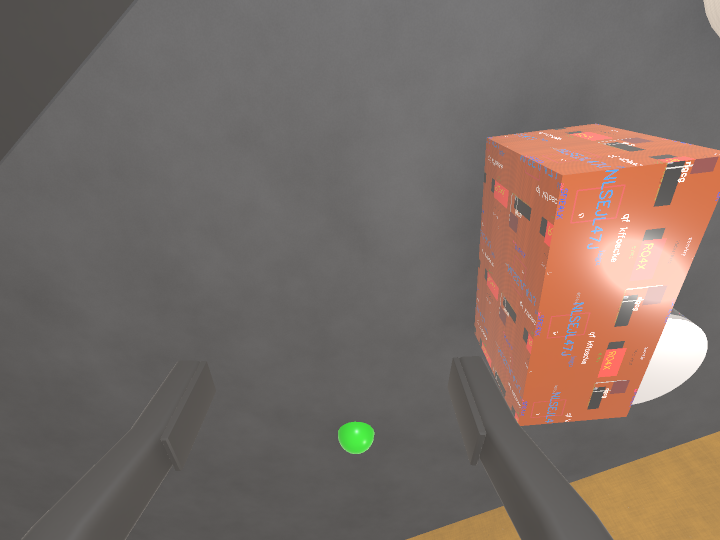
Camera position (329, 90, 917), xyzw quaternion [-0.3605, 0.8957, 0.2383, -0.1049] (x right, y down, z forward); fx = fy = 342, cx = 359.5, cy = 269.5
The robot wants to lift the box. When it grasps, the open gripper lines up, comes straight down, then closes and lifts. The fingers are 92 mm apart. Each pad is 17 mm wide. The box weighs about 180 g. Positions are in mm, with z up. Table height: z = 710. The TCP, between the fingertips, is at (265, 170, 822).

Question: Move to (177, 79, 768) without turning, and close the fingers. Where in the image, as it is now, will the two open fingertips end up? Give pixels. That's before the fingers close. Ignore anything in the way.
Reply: (490, 286) and (664, 284)

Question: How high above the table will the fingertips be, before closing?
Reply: 58 mm

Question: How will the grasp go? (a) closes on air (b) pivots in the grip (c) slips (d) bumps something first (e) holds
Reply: e

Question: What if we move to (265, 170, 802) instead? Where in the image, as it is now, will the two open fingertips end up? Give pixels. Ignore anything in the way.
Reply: (229, 339) and (438, 336)

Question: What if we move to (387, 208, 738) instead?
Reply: (21, 171) and (202, 170)

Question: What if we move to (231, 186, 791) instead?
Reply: (274, 376) and (451, 373)

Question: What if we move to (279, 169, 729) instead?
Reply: (248, 245) and (400, 243)

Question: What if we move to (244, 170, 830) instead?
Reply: (251, 416) and (487, 412)

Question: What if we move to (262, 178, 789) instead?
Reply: (233, 335) and (423, 332)

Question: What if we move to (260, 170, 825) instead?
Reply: (220, 387) and (459, 383)

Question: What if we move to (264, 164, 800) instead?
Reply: (239, 329) and (448, 327)
